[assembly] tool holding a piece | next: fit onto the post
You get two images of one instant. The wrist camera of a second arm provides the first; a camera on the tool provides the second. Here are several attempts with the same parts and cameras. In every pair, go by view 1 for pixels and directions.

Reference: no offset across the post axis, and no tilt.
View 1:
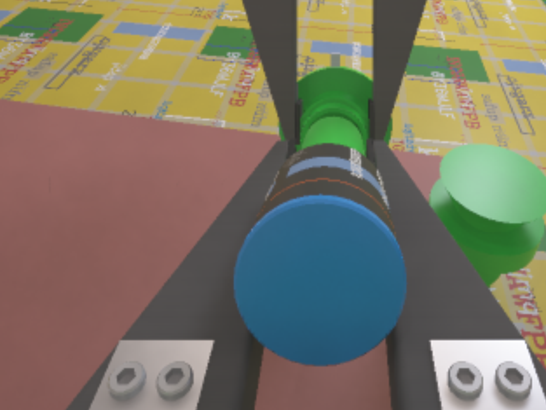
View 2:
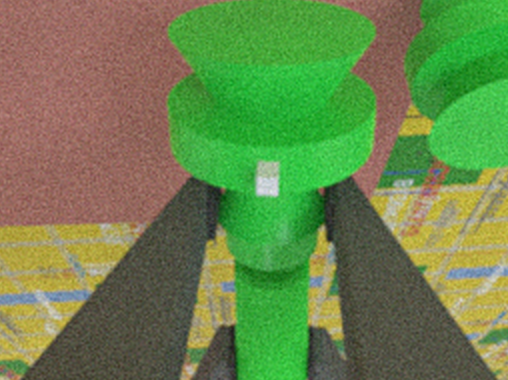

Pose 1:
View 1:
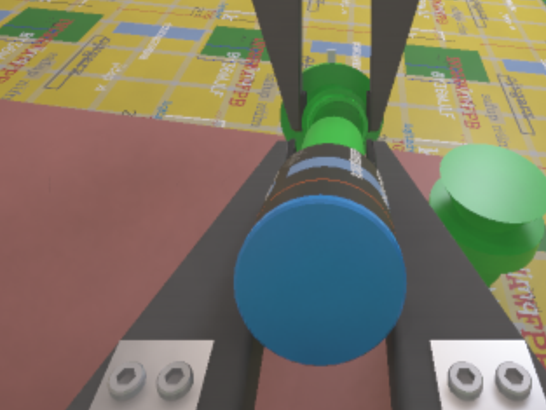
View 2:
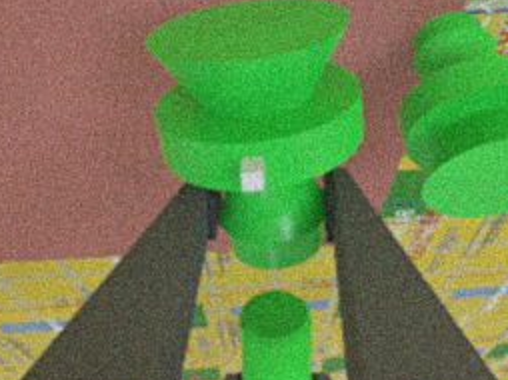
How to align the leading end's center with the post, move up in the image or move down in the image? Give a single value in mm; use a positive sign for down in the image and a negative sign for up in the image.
1.3

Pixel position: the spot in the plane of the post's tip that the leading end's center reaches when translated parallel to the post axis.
(337, 141)
